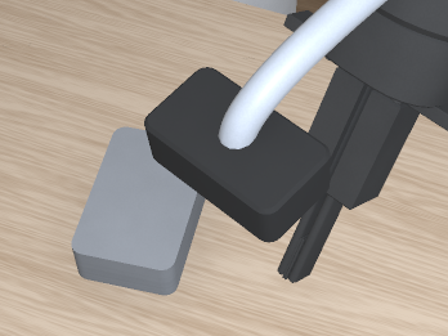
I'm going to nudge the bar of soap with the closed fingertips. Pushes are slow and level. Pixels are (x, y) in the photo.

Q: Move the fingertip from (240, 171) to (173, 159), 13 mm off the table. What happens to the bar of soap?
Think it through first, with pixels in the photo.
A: In the photo, it goes mostly left.
The center of mass is at (144, 209).
The push's line passes above the center of mass.
Pushing left, above the center of mass, turns it counterclockwise.
Answer: It slides, and turns counterclockwise by about 25° (seen from above).
